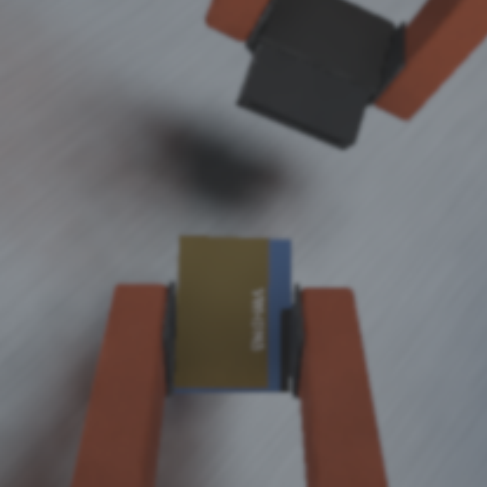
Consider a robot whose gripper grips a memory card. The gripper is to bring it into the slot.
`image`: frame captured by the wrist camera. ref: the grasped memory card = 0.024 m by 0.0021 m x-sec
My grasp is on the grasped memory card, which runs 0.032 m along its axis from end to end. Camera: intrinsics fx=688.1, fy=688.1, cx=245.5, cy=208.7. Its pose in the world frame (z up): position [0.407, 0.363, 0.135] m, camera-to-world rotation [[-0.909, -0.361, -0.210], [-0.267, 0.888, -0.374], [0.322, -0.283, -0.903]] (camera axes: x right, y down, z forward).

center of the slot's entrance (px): [295, 124]
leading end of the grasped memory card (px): [235, 237]
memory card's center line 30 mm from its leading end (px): [232, 382]
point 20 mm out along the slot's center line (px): [270, 201]
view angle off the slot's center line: 67 deg
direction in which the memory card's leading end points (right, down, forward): [0.02, -0.98, 0.18]
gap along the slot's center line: 32.4 mm
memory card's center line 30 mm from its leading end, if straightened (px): [189, 375]
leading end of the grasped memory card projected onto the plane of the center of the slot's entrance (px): [280, 103]
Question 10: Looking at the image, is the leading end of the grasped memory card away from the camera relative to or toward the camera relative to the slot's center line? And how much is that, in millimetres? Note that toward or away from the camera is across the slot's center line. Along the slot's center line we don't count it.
toward, 8.3 mm
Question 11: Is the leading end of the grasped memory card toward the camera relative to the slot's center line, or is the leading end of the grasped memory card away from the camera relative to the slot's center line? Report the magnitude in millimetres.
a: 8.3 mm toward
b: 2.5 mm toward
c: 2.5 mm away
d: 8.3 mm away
a
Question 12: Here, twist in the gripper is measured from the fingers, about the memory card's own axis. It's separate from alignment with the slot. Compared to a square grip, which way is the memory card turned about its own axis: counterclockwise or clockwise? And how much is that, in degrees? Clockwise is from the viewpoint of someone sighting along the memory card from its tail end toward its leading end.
clockwise, 8 deg
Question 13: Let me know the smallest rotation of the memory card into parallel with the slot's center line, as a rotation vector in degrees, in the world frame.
[0, -2, -17]
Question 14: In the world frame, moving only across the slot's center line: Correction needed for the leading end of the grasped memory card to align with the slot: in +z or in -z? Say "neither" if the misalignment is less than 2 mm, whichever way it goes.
-z
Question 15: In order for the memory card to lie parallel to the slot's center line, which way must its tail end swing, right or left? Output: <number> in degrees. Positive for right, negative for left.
-17
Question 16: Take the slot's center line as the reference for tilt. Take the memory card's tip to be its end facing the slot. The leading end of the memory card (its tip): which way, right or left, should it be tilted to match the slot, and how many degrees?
Right, 17°
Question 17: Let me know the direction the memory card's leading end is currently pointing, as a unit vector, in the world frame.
[0.30, -0.95, 0.12]
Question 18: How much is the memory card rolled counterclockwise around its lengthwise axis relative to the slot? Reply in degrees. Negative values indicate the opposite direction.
+7
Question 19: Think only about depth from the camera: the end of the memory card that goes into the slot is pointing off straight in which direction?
Toward the camera
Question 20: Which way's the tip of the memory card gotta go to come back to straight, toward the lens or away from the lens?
Away
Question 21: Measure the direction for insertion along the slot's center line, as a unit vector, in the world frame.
[0.00, -0.99, 0.12]
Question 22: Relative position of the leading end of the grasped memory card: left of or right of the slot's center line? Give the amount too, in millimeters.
left, 4.8 mm
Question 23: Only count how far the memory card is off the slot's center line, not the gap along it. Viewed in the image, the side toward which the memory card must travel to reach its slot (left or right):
Right
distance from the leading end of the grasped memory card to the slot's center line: 9.6 mm
